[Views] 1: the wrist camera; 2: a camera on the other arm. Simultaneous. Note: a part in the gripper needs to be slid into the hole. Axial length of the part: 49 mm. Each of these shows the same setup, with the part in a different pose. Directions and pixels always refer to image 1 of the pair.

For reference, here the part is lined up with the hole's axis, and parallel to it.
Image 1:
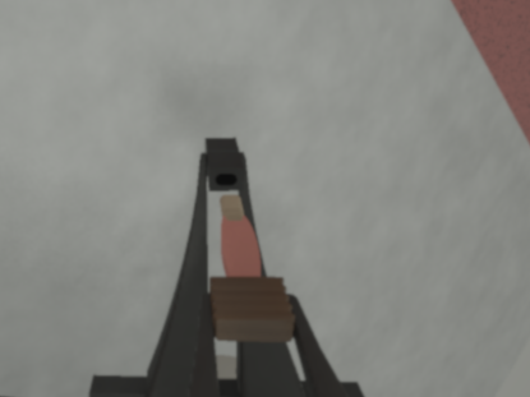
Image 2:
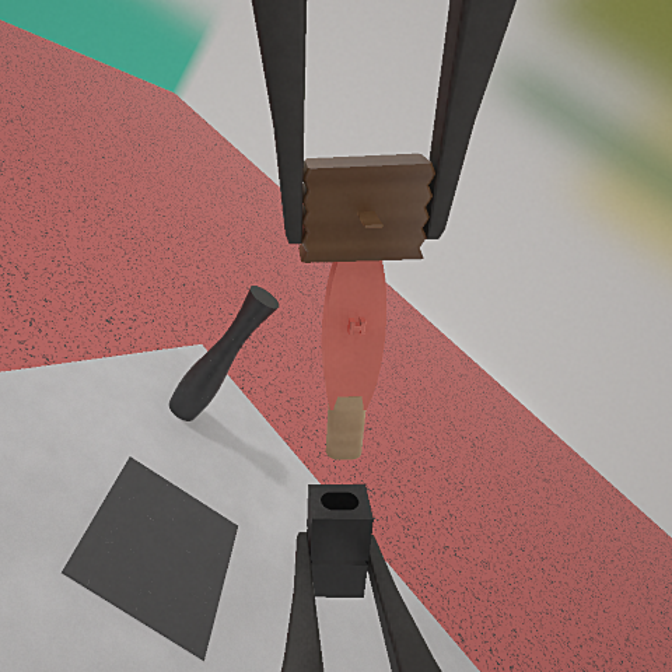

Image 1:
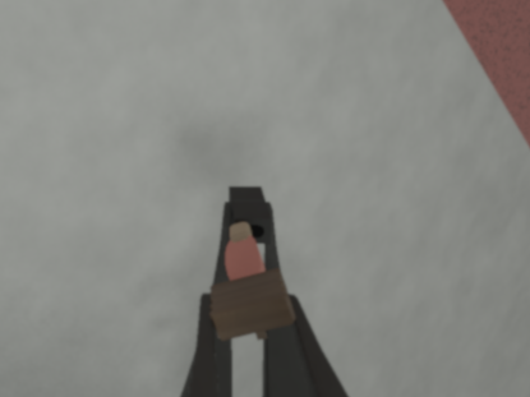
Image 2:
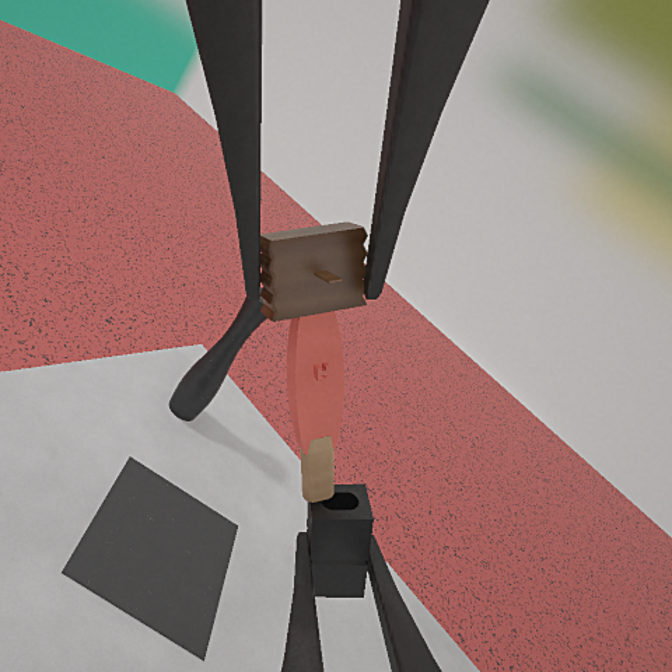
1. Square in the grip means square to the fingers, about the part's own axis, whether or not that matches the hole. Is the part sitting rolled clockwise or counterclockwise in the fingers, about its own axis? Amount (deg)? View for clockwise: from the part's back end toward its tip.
Counterclockwise, 18°
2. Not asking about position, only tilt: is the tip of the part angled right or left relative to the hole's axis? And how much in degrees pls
Right, 1°
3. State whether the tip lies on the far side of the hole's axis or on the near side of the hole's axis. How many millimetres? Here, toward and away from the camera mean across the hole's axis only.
Near side, 1.8 mm
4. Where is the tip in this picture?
(239, 228)
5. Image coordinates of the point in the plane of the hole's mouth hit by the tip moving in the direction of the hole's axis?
(239, 227)

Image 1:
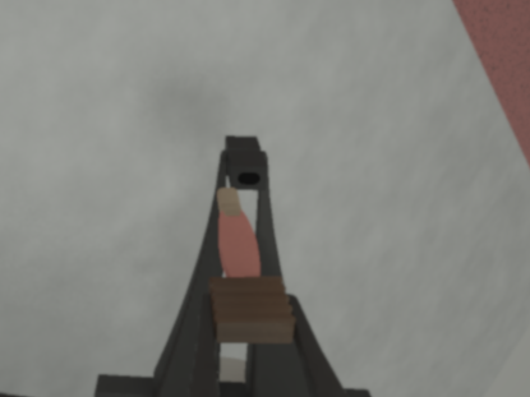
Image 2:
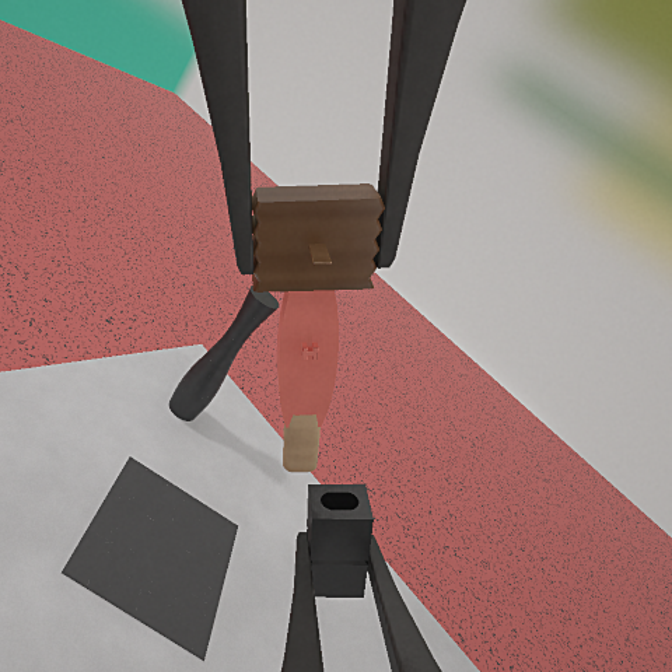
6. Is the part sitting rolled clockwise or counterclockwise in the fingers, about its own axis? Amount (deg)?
0°
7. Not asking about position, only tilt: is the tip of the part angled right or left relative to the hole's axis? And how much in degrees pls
0°
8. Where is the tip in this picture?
(227, 192)
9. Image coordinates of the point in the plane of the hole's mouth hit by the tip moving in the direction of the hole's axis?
(224, 177)

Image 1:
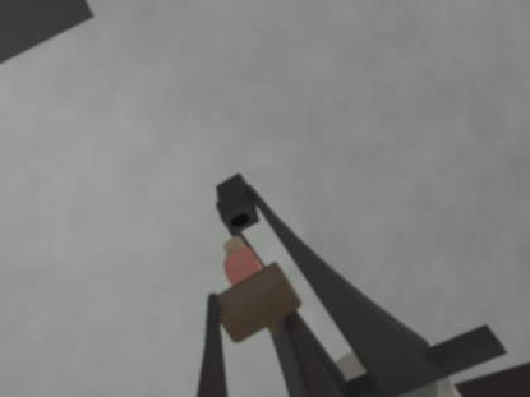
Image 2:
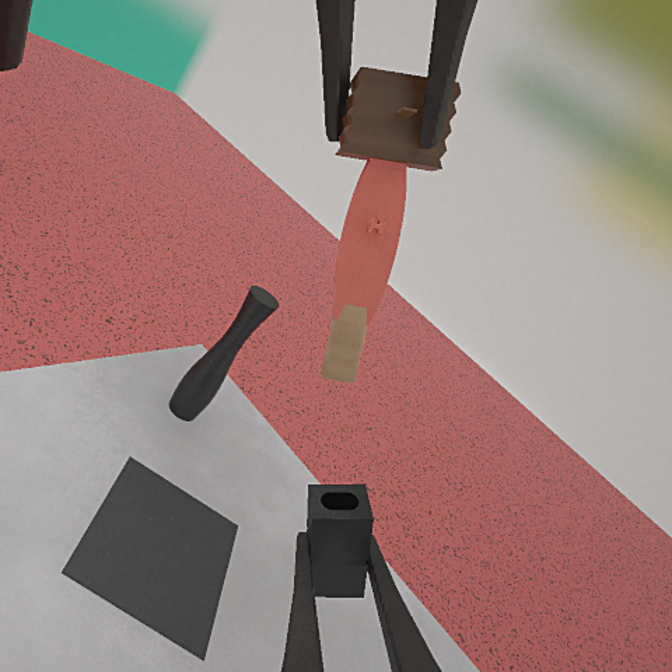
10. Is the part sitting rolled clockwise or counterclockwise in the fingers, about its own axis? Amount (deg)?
Counterclockwise, 31°
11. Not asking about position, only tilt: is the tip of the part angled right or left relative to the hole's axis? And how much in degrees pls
Left, 4°
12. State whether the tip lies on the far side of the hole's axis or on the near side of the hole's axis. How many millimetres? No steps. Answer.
Near side, 7.1 mm
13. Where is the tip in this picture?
(233, 244)
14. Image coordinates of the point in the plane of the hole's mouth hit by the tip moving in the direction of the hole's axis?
(226, 204)
